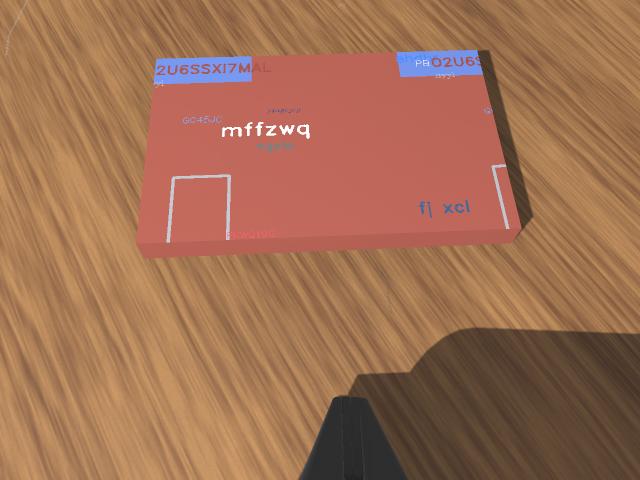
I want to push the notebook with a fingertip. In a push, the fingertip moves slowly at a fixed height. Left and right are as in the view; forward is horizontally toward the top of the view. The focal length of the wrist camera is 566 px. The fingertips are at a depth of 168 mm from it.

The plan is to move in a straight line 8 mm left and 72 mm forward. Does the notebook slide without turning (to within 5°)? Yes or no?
Yes

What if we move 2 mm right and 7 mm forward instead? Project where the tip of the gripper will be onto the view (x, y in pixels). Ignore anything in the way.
(357, 379)

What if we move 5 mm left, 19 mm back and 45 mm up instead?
(340, 446)

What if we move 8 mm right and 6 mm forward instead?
(376, 381)
